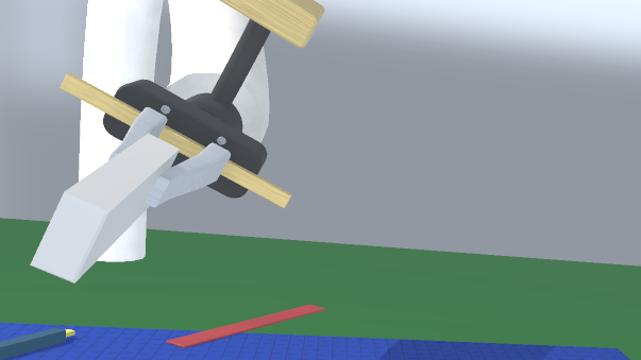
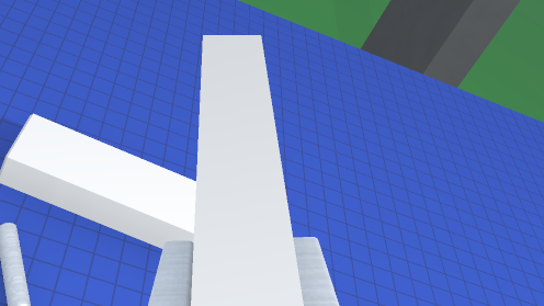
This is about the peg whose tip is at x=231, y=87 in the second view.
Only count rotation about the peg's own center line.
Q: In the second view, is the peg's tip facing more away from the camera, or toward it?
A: Away
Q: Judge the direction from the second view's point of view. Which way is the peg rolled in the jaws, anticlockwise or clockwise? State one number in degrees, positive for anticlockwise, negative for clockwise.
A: -2
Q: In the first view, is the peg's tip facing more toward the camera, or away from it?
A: Toward
